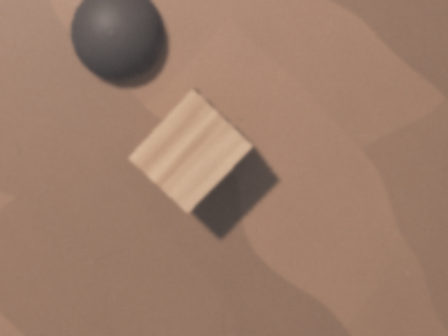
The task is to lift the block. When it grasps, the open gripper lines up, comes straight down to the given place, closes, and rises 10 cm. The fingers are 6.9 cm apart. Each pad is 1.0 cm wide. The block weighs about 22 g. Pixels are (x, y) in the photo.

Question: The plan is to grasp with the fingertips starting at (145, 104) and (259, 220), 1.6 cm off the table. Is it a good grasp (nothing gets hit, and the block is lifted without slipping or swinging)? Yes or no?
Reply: Yes
